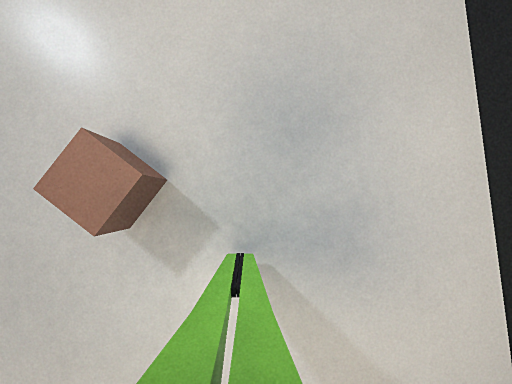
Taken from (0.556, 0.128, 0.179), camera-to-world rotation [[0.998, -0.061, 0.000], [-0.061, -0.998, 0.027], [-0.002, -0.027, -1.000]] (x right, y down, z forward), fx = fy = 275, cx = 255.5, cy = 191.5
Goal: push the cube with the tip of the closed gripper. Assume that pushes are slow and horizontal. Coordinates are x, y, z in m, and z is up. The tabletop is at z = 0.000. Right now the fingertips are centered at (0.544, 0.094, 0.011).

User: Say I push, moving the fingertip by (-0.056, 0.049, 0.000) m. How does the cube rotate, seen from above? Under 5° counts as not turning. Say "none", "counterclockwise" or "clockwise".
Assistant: counterclockwise

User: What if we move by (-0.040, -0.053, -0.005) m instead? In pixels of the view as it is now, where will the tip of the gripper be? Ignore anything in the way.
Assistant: (181, 345)

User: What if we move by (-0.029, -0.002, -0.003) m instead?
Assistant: (194, 261)
